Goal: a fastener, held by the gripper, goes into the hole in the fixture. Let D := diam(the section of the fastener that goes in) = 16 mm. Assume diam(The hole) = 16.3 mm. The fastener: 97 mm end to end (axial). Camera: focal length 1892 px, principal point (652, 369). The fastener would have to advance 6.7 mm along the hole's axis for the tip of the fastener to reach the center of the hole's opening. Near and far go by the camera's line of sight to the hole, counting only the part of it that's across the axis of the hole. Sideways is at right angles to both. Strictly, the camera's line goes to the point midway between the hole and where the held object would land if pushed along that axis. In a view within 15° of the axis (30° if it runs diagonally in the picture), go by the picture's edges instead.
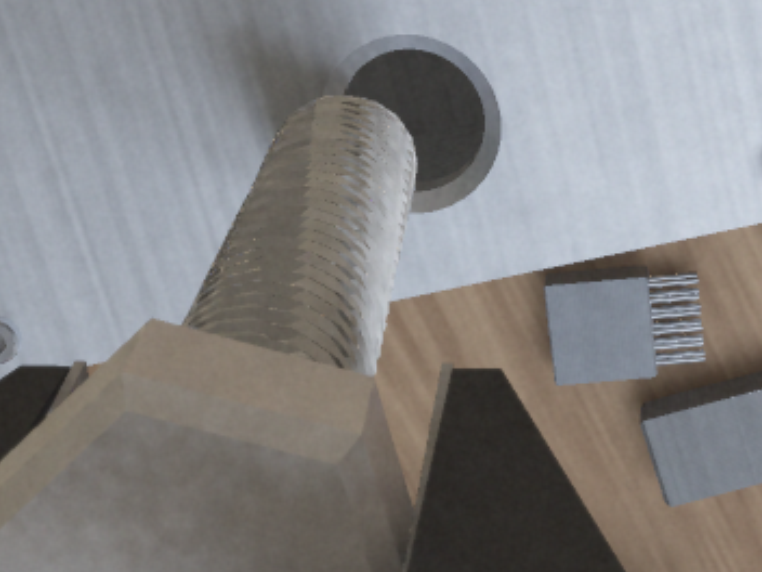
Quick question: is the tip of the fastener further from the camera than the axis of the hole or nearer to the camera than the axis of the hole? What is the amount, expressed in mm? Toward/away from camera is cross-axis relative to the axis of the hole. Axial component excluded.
5.4 mm further
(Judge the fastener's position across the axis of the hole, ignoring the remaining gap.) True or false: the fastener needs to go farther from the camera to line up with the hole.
False
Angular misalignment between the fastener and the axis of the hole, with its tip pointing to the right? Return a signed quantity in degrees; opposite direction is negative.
-3
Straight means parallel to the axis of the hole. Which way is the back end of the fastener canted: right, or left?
It's canted right.
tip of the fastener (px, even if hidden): (345, 163)
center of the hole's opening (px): (410, 125)
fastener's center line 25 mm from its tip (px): (320, 233)
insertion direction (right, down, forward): [0.00, -0.36, 0.93]
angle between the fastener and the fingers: 10 degrees
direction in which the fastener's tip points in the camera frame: [-0.05, -0.37, 0.93]
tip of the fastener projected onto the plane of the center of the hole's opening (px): (354, 147)
